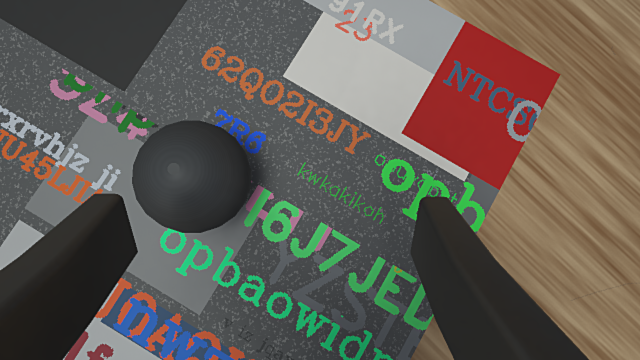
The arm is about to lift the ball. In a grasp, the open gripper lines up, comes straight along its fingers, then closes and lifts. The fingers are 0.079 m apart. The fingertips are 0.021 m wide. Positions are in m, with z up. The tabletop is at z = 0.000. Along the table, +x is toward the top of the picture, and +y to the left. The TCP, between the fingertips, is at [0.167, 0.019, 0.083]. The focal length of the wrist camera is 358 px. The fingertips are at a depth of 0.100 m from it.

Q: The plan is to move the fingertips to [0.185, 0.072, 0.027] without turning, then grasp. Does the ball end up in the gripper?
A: Yes.

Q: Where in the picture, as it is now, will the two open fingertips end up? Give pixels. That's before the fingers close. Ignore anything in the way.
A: [73, 183] and [256, 184]

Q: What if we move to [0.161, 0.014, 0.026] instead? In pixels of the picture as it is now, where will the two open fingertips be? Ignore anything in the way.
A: [208, 239] and [389, 240]

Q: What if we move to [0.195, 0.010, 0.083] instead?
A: [168, 127] and [442, 131]

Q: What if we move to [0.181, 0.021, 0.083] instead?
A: [128, 176] and [407, 179]

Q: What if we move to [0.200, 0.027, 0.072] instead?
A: [129, 121] and [378, 125]
